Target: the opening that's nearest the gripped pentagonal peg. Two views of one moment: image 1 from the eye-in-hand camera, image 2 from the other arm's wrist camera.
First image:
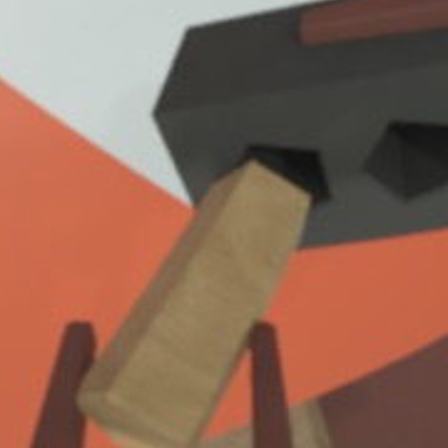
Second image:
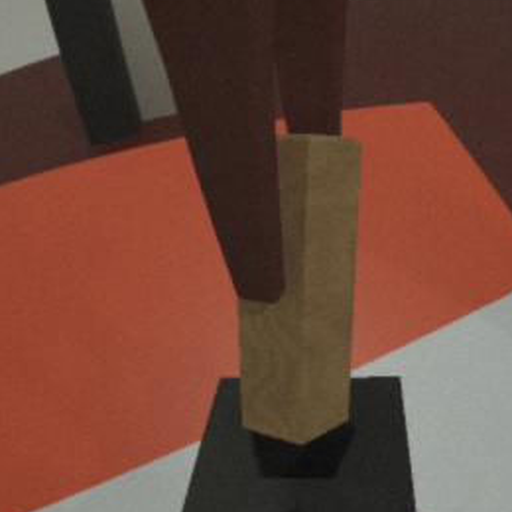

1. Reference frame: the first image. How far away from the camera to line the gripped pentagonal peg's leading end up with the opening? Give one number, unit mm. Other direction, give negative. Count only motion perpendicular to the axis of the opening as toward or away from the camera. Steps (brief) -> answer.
The first image: tip at (264, 200), opening at (280, 184)
The second image: tip at (293, 419), opening at (300, 440)
Let g be the gap along the axis, d the offset away from the first image's camera, and s the offset to the right in the first image
s ≈ -3.1 mm
In the first image it looks 4.2 mm out along the axis: 0.68 g + 0.73 d + 0.01 s = 4.2
In the second image it looks -1.0 mm across the axis (right is positive): -0.87 d - 0.49 s = -1.0
Solving: g = 3.1 mm, d = 2.9 mm
Final answer: -2.9
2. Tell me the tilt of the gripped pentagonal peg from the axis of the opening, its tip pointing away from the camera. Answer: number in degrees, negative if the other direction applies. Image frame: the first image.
-2
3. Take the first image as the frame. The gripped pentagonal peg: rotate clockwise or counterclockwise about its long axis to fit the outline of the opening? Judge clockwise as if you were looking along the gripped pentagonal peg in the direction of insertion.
Counterclockwise
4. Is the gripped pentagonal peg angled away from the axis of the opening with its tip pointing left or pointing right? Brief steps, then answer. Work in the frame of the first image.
Tip at (264, 200)
50 mm back along its center line: (167, 373)
If it were straight, that would be at (237, 388)
The difference has a component of 72.3 px left
At about 5.51 px/mm, that's 72.3 / 5.51 = 13.1 mm
Its tail end leans asin(13.1 / 50) = 15° that way, so its tip points right
Final answer: Right
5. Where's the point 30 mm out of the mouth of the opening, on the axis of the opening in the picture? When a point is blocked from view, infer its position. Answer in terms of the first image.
(268, 284)
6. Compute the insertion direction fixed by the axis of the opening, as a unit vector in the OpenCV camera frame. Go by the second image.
[0.00, 0.85, 0.53]
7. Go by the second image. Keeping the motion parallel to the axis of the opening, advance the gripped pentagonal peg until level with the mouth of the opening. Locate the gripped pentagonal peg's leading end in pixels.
(294, 428)
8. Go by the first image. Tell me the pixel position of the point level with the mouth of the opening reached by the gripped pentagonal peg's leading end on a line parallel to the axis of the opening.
(265, 191)
